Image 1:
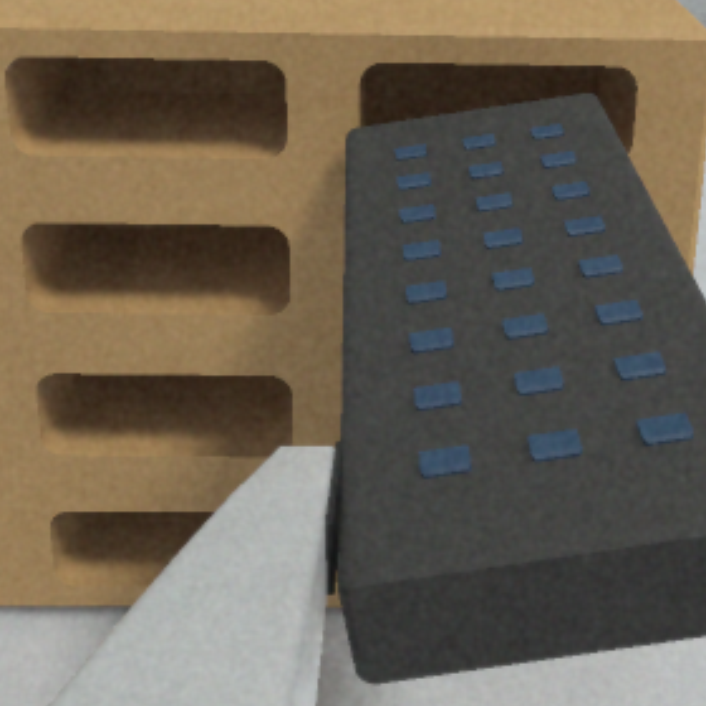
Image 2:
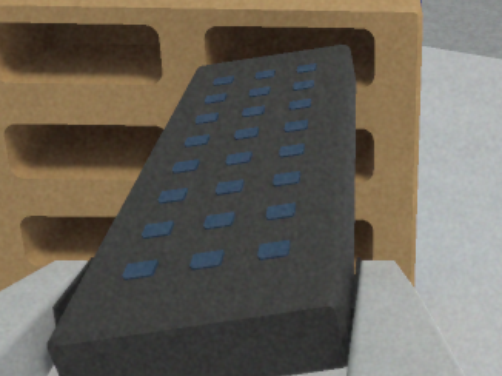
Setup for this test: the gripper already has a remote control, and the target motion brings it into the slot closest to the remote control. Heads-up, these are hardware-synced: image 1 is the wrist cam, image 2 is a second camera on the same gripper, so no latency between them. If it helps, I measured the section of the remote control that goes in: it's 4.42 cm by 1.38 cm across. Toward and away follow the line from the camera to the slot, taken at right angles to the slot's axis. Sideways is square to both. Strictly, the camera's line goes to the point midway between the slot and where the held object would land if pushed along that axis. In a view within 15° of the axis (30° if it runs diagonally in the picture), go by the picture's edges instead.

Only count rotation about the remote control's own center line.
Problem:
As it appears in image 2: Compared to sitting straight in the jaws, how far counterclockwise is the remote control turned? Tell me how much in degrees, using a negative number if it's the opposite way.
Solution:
8
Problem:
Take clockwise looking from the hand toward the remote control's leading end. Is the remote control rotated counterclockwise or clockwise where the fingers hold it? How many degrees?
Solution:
8° counterclockwise
